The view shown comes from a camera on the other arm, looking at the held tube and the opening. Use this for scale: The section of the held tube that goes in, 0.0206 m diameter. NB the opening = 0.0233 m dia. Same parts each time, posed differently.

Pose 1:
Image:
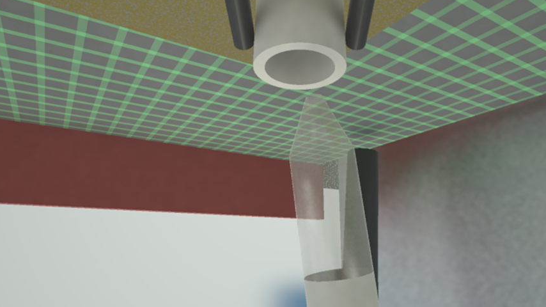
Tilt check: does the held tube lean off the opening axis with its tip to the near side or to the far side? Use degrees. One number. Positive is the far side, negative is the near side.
-7
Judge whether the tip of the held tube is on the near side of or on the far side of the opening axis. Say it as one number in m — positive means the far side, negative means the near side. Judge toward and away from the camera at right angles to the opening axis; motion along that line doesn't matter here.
+0.0018

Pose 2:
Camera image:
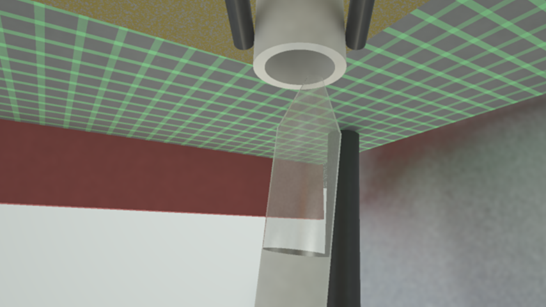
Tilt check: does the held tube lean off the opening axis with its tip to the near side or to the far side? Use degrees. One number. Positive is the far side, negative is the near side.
-6
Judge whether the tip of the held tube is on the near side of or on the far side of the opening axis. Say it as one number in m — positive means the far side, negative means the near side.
+0.0010

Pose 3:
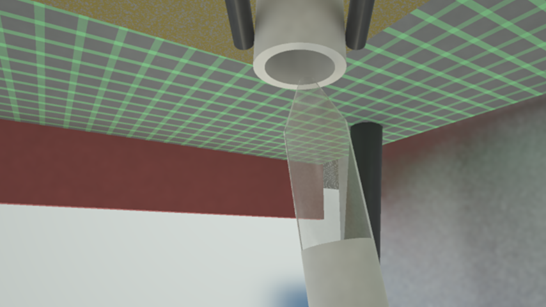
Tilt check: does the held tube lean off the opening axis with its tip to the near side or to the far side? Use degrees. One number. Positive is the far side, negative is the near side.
+5
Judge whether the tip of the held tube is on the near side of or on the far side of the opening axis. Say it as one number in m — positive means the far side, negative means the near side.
+0.0051

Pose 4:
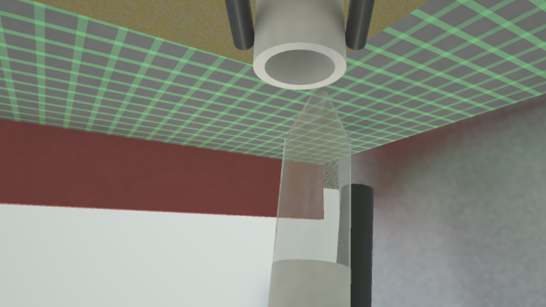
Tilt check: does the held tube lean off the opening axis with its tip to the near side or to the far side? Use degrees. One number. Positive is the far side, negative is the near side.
+10
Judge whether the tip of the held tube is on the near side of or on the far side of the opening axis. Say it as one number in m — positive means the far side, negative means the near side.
+0.0044
